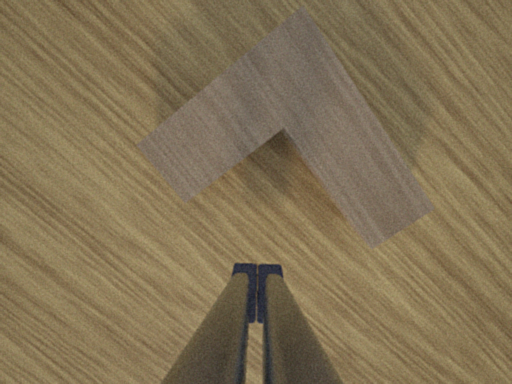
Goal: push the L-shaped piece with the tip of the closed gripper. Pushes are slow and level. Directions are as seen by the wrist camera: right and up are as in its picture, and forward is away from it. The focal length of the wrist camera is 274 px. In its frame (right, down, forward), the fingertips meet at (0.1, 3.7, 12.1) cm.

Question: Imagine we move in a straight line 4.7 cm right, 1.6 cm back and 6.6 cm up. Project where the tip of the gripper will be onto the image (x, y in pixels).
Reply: (379, 115)

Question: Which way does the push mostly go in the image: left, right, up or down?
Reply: up

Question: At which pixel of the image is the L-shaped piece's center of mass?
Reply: (291, 137)

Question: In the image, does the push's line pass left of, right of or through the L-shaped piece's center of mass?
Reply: Right of it

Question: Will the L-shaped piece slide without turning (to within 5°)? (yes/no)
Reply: no
